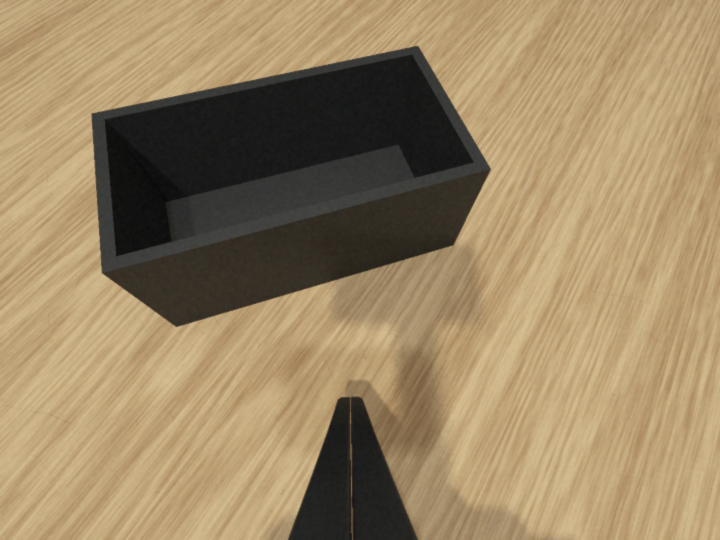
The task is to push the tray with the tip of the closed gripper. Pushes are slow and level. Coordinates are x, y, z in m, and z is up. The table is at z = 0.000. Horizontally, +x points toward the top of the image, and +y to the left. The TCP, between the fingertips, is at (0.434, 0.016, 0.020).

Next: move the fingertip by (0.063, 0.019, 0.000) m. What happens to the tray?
It slides along with almost no turn.
